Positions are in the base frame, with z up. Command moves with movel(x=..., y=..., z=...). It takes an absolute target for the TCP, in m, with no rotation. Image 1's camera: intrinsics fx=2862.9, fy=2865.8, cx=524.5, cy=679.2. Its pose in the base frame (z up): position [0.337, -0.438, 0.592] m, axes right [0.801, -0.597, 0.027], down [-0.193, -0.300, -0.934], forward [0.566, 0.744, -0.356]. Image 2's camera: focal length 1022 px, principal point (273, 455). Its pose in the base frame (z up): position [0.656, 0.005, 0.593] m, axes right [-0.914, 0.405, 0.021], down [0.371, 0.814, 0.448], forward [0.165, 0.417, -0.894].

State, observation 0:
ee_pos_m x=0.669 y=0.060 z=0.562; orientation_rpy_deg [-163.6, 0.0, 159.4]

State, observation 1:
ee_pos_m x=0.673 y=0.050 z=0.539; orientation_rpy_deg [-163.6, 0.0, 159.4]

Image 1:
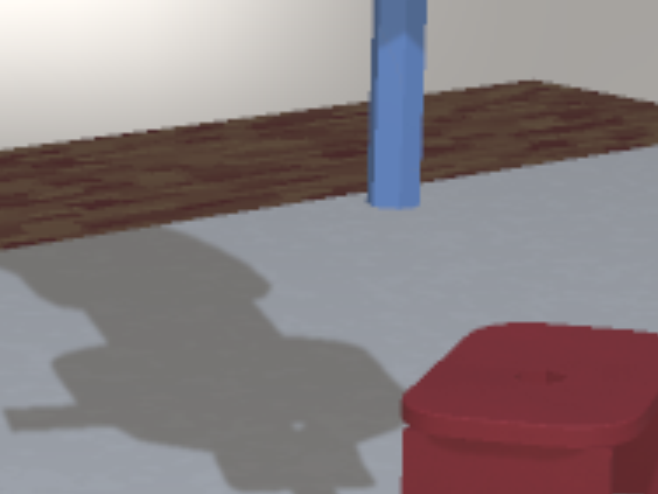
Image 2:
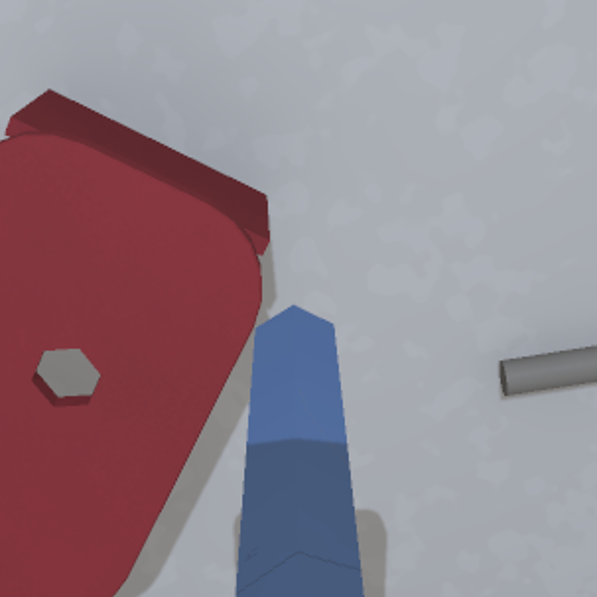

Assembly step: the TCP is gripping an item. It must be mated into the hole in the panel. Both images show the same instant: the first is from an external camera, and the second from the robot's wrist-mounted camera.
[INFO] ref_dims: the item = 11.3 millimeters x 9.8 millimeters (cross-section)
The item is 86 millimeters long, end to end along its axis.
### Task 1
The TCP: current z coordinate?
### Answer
0.539 m
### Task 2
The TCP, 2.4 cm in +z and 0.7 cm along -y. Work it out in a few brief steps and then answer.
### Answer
Now at x=0.673 y=0.050 z=0.539
Move by x=0.000 y=-0.007 z=0.024
x: 0.673 + 0.000 = 0.673
y: 0.050 - 0.007 = 0.043
z: 0.539 + 0.024 = 0.563
Final answer: movel(x=0.673, y=0.043, z=0.563)
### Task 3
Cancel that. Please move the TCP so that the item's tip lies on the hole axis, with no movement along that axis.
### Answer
movel(x=0.716, y=0.055, z=0.539)
